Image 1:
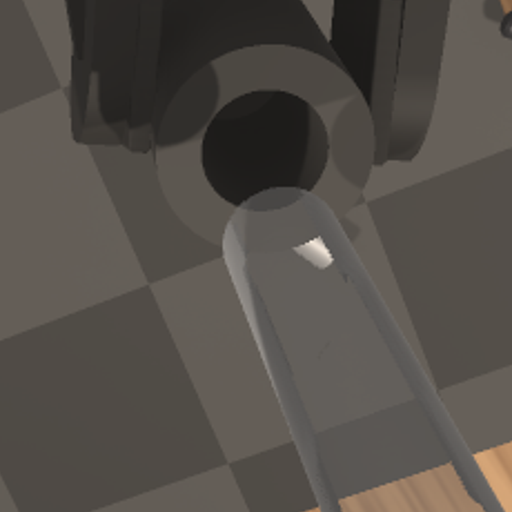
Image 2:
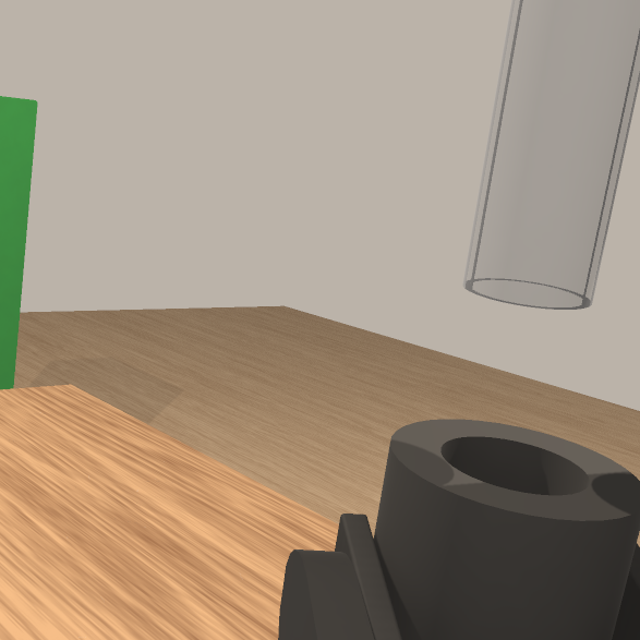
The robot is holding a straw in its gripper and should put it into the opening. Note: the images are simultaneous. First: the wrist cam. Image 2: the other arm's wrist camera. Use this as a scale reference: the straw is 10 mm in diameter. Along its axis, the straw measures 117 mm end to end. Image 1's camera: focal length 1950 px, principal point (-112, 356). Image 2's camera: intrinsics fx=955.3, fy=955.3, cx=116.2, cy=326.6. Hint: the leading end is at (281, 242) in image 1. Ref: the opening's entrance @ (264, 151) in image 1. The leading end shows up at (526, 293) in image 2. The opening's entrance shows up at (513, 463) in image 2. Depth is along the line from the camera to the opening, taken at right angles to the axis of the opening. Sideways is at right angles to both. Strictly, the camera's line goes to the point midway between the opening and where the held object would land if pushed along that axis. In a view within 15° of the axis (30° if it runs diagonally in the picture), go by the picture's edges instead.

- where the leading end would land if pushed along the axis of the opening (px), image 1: (261, 192)
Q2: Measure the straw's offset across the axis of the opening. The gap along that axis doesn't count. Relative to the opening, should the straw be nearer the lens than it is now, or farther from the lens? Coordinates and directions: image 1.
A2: Nearer
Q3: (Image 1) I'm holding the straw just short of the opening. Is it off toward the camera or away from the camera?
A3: It's off away from the camera.
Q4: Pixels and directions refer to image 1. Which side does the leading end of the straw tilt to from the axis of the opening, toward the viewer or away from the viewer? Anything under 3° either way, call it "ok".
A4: ok
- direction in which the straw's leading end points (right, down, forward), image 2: [-0.06, 0.96, 0.29]
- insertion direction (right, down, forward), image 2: [-0.08, 0.96, 0.27]
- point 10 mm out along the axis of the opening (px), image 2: (538, 348)
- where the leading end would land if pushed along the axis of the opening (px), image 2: (494, 445)
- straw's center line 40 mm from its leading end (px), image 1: (375, 440)
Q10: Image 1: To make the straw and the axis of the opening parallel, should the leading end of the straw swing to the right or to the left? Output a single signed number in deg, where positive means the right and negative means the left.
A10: 1
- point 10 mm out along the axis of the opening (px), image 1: (279, 185)
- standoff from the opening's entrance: 13.5 mm
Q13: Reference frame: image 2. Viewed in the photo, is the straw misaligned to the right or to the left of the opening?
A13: Left
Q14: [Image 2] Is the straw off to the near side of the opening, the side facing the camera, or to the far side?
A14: far
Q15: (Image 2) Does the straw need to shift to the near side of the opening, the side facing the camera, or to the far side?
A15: near
